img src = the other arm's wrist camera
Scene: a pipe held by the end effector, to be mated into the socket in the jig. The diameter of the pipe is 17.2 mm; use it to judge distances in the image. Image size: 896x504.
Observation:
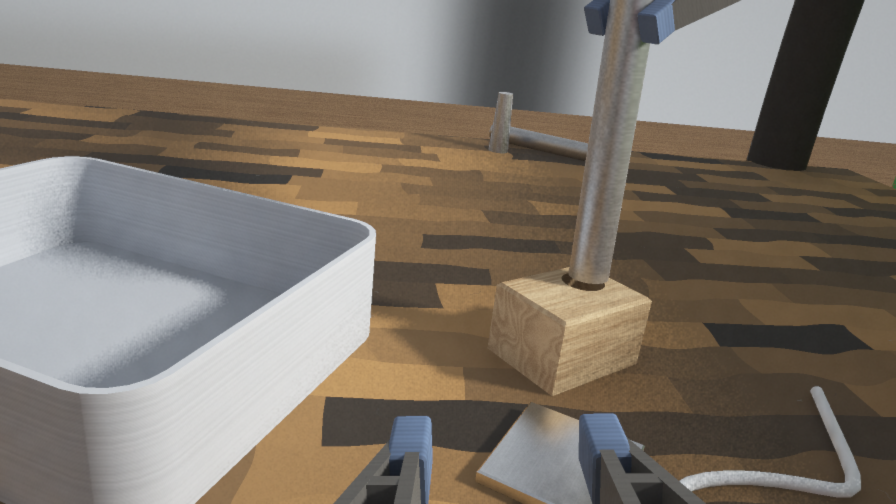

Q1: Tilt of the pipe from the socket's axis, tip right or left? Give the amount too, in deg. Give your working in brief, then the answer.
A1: Tip at [588, 275]
50 mm back along its center line: [607, 162]
If it were straight, that would be at [611, 163]
The difference has a component of 4.3 px left
At about 2.53 px/mm, that's 4.3 / 2.53 = 1.7 mm
Its back end leans asin(1.7 / 50) = 2° that way, so its tip points right
So: Right, 2°
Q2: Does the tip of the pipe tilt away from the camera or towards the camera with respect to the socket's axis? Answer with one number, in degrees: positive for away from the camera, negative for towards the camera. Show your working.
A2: Tip at [588, 275]
50 mm back along its center line: [607, 162]
If it were straight, that would be at [611, 163]
The difference has a component of 0.5 px away from the camera
At about 0.55 px/mm, that's 0.5 / 0.55 = 0.9 mm
Its back end leans asin(0.9 / 50) = 1° that way, so its tip points towards the camera
So: -1
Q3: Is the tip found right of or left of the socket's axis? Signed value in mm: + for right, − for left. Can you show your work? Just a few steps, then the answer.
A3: Tip at [588, 275], socket at [583, 281]
Gap along the axis ≈ 2.9 mm
Pushed straight in, it lands at [587, 281]
Its miss has a component of 4.1 px right
Scale that way ≈ 2.35 px/mm
Offset = 4.1 / 2.35 = 1.7 mm
So: 1.7
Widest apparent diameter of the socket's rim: 44 px
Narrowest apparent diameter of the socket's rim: 17 px
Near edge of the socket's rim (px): [581, 290]
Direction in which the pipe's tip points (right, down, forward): [-0.08, 0.93, 0.35]
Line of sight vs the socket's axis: 67°
